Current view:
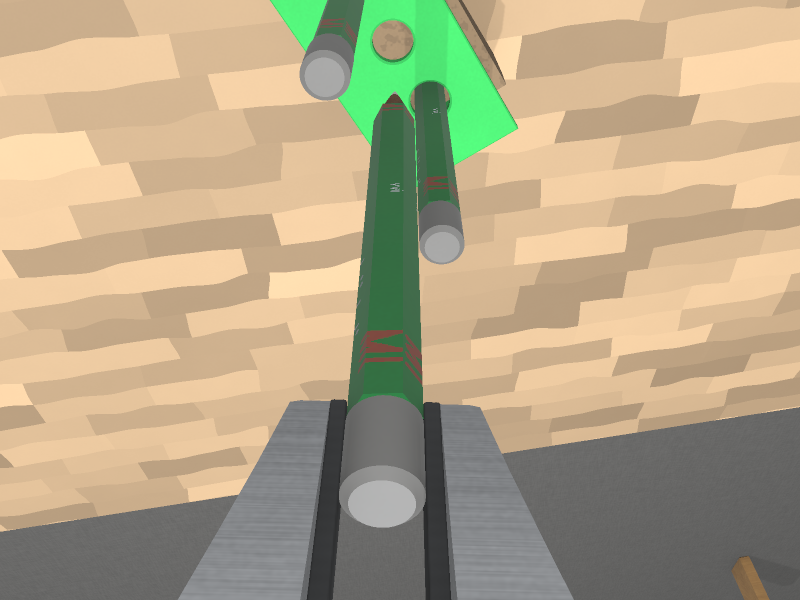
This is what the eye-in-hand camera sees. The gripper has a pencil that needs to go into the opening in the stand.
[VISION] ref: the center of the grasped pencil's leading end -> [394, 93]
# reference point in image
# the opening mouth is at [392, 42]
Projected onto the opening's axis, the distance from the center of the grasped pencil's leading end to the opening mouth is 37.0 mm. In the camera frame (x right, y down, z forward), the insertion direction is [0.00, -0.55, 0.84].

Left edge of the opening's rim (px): [372, 41]
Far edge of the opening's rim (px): [392, 62]
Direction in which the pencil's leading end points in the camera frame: [0.00, -0.55, 0.84]
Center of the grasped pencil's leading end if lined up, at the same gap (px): [390, 85]
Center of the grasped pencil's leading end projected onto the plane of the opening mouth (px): [396, 49]
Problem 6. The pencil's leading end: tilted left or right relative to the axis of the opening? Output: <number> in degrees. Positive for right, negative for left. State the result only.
0.0
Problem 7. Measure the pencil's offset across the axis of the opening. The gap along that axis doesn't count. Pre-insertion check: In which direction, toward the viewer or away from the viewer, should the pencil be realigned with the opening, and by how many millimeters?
Toward the viewer, 2 mm
